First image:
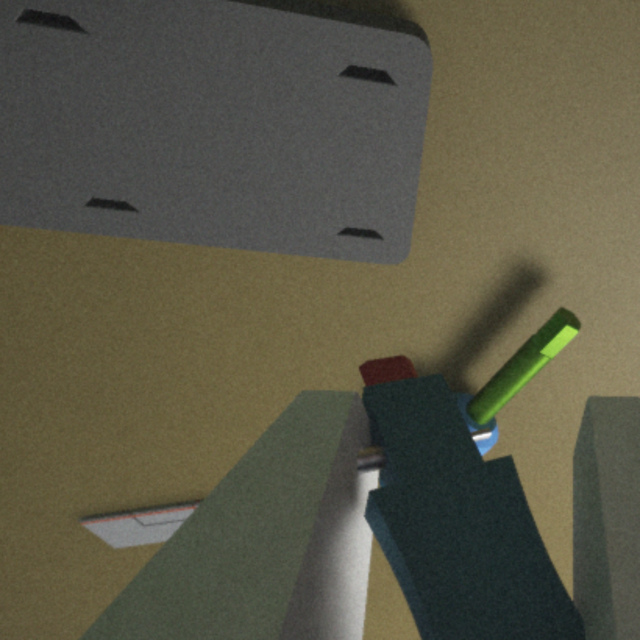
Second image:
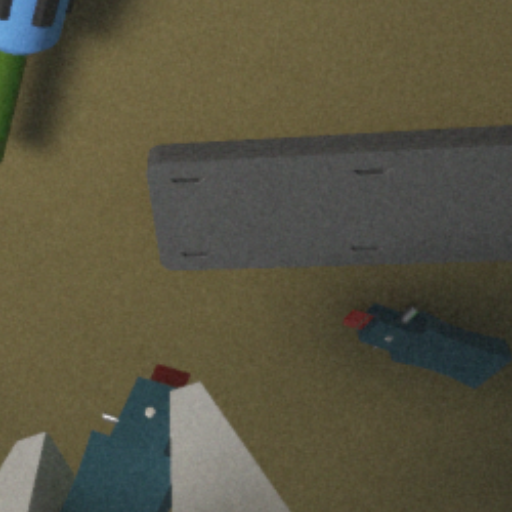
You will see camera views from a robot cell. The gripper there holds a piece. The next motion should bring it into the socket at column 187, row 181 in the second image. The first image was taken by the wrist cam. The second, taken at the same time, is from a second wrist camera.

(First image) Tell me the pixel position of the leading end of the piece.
(385, 359)
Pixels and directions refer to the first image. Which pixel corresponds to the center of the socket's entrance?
(360, 233)
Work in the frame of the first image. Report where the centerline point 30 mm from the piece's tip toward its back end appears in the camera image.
(469, 558)
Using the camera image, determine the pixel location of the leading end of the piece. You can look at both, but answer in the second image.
(174, 370)
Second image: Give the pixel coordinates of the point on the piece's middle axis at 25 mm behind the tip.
(127, 479)
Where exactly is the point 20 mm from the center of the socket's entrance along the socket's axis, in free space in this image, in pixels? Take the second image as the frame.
(187, 239)
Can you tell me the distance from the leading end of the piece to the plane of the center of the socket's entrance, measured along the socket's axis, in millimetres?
47 mm
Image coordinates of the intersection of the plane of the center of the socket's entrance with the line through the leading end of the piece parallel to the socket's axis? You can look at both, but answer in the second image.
(177, 208)
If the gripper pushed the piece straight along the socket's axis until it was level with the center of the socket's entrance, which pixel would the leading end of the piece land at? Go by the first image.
(381, 188)
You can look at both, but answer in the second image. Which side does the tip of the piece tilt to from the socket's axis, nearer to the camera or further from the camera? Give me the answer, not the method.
Further
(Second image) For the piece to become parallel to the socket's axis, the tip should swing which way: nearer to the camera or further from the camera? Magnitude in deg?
Nearer, 4 deg
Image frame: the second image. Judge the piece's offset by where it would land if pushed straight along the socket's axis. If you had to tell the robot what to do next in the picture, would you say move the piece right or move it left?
I'd say move it right.
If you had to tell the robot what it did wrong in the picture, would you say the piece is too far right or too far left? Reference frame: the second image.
I'd say it's too far left.
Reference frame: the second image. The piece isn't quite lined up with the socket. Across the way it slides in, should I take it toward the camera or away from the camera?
toward
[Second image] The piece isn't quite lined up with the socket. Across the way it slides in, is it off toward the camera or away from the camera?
away
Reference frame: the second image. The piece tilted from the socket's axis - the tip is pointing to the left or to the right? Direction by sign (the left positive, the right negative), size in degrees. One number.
-19
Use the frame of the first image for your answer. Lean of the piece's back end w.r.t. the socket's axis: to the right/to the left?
Right
